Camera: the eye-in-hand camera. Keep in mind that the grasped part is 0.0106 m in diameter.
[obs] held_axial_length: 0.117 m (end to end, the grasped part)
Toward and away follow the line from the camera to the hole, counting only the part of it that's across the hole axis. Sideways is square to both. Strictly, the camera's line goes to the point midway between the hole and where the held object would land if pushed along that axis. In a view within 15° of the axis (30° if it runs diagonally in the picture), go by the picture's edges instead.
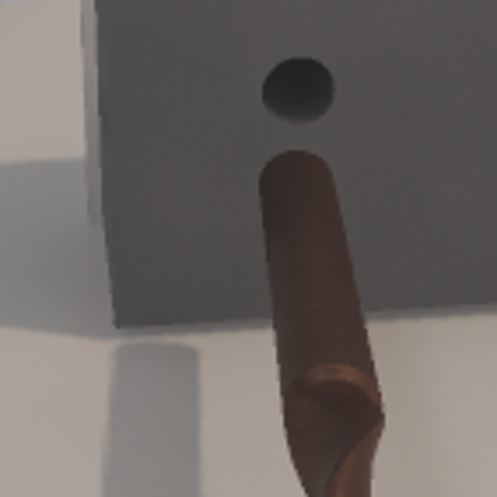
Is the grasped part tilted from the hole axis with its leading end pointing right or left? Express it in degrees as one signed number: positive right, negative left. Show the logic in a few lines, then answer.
Leading end at (295, 180)
50 mm back along its center line: (330, 396)
If it were straight, that would be at (384, 394)
The difference has a component of 49.9 px left
At about 9.36 px/mm, that's 49.9 / 9.36 = 5.3 mm
Its back end leans asin(5.3 / 50) = 6° that way, so its leading end points right
Final answer: 6
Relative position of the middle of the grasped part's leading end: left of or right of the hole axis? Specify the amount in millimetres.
Left, 5.6 mm
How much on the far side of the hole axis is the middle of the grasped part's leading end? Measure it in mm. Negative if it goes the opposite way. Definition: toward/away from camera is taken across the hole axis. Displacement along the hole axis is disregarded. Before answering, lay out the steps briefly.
Leading end at (295, 180), hole at (298, 91)
Gap along the axis ≈ 8.4 mm
Pushed straight in, it lands at (284, 154)
Its miss has a component of 52.1 px farther from the camera
Scale that way ≈ 6.13 px/mm
Offset = 52.1 / 6.13 = 8.5 mm
Final answer: 8.5
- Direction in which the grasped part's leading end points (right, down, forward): [0.02, -0.32, 0.95]
